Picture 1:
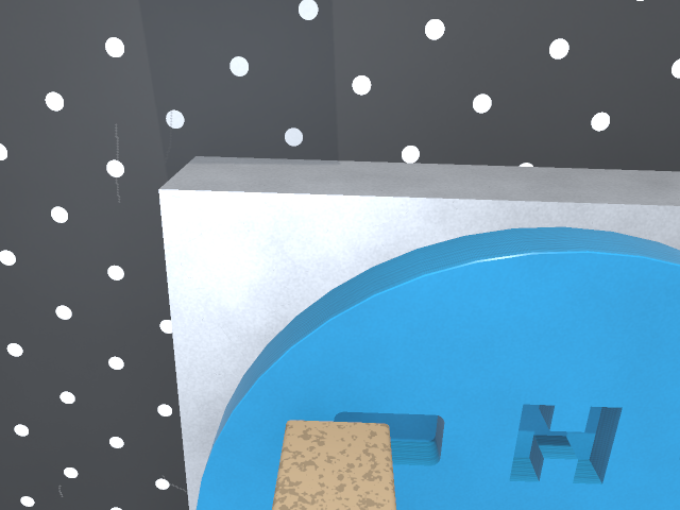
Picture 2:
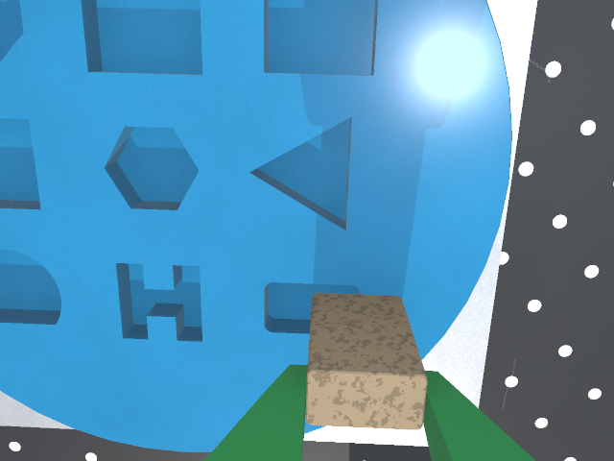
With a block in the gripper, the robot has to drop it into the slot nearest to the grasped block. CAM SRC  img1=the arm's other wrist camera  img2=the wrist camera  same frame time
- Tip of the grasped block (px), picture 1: (337, 443)
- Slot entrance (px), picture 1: (387, 439)
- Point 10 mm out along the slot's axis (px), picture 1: (390, 467)
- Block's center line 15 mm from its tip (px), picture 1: (335, 488)
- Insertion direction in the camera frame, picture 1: [0.02, -0.38, 0.92]
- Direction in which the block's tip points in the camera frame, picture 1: [0.02, -0.38, 0.93]
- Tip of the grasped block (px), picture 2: (355, 316)
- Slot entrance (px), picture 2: (311, 309)
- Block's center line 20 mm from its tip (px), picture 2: (360, 352)
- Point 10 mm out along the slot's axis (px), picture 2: (310, 325)
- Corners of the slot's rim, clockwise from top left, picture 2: (264, 282), (360, 285), (357, 336), (264, 332)
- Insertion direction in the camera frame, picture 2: [0.04, -0.30, 0.95]
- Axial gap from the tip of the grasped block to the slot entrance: 3 mm
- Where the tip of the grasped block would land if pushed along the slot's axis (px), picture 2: (355, 312)
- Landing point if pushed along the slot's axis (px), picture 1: (337, 436)
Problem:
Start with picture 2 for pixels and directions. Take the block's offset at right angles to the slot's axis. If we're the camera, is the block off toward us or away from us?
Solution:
away from us
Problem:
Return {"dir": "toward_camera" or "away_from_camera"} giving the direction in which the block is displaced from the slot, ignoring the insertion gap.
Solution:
{"dir": "away_from_camera"}
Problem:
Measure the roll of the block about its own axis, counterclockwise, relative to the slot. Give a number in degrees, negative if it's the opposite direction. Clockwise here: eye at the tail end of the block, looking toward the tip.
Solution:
0
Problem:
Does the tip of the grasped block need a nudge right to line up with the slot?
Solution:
No
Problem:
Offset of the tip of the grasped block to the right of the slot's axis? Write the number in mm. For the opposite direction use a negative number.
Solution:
13
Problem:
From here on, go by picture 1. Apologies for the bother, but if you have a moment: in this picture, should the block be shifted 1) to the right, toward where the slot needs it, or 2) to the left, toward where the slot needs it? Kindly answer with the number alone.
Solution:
1
